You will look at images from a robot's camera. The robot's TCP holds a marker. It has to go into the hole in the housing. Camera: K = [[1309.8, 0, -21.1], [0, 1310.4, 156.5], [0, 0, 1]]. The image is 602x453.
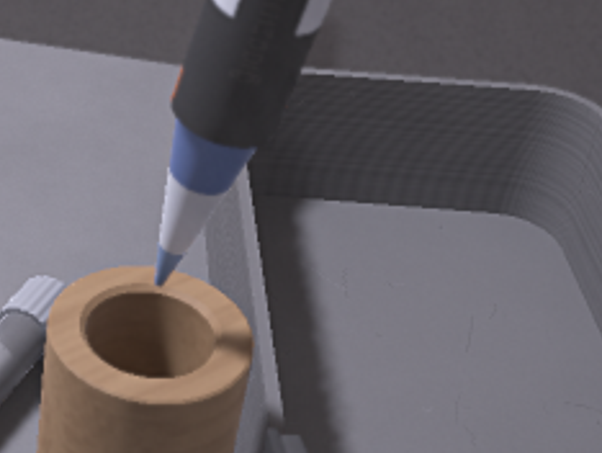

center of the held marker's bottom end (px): [158, 283]
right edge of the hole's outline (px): [216, 339]
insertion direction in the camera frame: [-0.03, 0.83, 0.56]
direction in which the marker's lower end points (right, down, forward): [-0.19, 0.77, 0.61]
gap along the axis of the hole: 8.7 mm
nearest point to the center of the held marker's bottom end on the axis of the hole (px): [156, 285]
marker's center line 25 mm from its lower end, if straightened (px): [178, 143]
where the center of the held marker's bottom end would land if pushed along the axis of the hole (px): [152, 327]

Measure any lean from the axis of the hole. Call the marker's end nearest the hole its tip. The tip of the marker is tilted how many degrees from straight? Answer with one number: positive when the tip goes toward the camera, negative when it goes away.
-3°

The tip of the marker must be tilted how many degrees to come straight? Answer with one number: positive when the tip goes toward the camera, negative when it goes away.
+3°

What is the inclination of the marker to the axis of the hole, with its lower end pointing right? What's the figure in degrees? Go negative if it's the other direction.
-10

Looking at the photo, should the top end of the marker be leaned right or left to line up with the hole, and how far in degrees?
Left, 10°

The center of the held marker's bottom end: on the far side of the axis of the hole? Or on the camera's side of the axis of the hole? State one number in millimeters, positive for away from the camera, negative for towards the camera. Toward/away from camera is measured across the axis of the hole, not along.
+0.5
